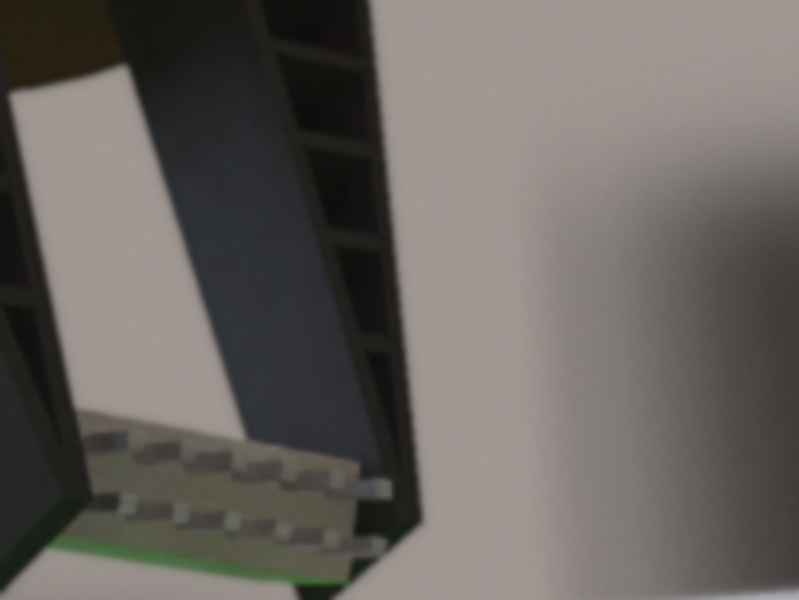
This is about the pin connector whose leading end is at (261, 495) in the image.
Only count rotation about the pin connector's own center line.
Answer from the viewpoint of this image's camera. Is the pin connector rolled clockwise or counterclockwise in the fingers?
clockwise
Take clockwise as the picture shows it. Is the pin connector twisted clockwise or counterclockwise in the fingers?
clockwise
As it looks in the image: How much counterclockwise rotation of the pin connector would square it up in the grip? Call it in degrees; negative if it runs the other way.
5
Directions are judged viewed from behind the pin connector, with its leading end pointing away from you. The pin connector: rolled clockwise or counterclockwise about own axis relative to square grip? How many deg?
counterclockwise, 5°
